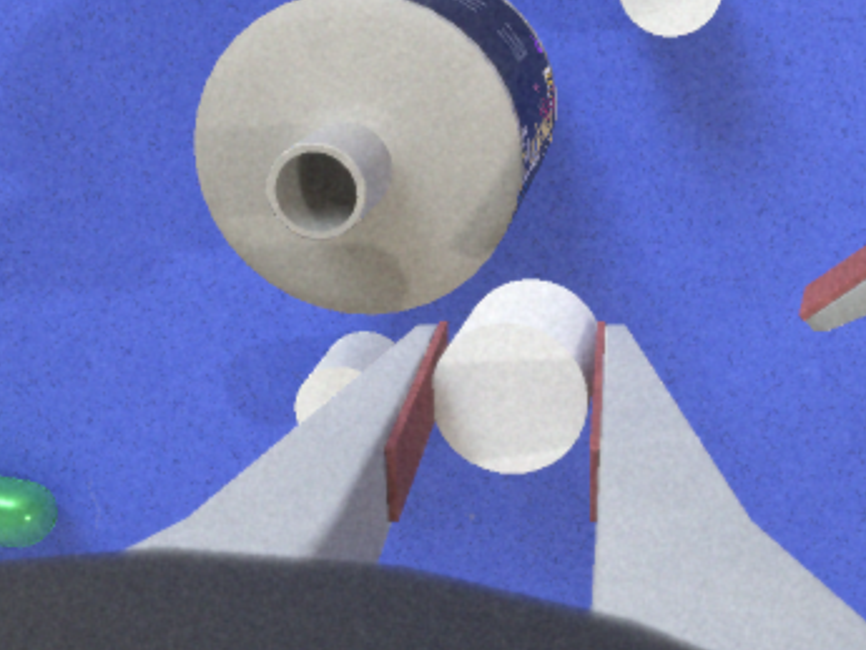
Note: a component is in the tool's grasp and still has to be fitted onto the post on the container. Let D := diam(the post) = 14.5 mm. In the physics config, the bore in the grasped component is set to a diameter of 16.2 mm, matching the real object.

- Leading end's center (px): [533, 346]
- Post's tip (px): [316, 192]
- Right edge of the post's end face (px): [366, 192]
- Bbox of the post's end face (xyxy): [266, 143, 366, 240]
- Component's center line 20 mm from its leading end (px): [509, 397]
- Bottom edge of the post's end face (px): [319, 240]
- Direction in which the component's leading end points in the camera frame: [0.08, -0.19, 0.98]
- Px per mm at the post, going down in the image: 6.8
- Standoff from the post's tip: 9.3 mm
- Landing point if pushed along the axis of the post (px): [541, 323]
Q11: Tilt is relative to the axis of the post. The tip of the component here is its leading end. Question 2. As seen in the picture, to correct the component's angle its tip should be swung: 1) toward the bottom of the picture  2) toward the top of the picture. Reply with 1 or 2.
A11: 2
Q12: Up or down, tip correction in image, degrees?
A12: Up 3°
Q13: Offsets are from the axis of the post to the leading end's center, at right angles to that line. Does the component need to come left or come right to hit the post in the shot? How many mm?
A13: Left, 32.1 mm
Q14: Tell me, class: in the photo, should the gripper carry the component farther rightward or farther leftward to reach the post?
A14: It should carry it farther leftward.
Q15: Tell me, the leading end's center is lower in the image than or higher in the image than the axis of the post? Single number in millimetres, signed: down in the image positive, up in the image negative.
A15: 19.4
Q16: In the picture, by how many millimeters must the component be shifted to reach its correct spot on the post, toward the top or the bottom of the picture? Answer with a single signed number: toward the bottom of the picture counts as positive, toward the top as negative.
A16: -19.4 mm
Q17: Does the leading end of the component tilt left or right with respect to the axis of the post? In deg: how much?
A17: Right, 2°
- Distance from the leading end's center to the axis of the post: 37.5 mm
